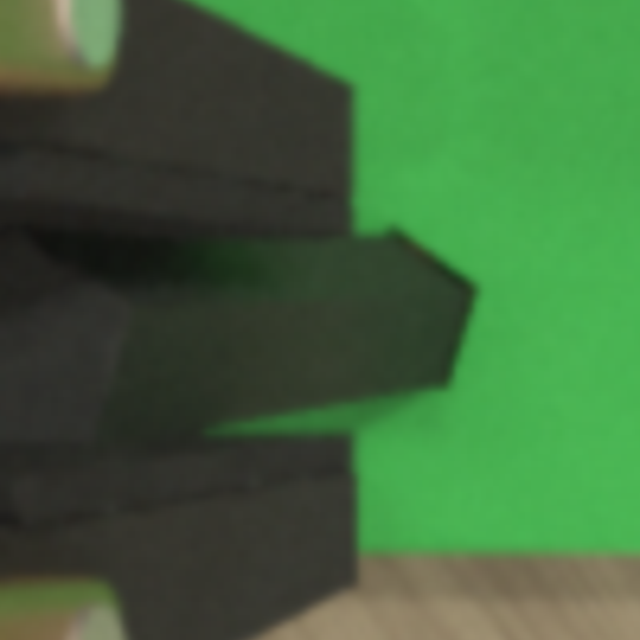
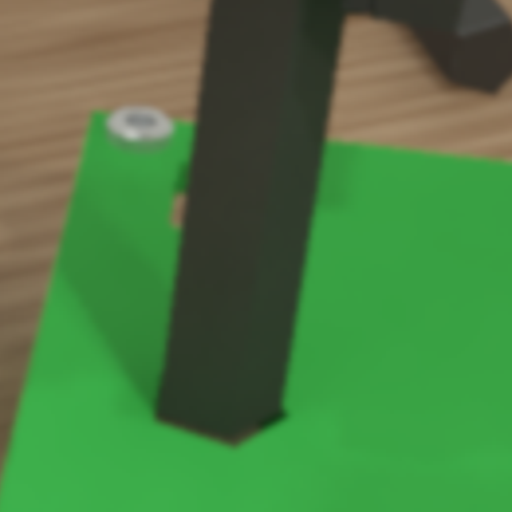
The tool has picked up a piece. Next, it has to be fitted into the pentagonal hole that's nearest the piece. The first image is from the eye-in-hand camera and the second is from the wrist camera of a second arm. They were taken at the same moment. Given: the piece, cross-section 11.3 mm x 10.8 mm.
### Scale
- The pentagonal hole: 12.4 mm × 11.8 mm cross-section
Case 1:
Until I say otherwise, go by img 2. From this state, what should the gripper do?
It's lined up and straight, so guide it straight in.
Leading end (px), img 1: (392, 319)
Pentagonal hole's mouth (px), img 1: (395, 316)
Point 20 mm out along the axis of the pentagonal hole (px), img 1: (308, 322)
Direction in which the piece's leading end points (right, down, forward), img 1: [0.13, -0.05, 0.99]
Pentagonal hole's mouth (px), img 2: (216, 405)
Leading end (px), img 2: (214, 403)
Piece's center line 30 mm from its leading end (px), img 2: (258, 97)
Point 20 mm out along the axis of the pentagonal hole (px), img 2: (245, 207)
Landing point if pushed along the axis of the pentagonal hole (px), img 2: (214, 404)
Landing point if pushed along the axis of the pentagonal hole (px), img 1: (393, 319)
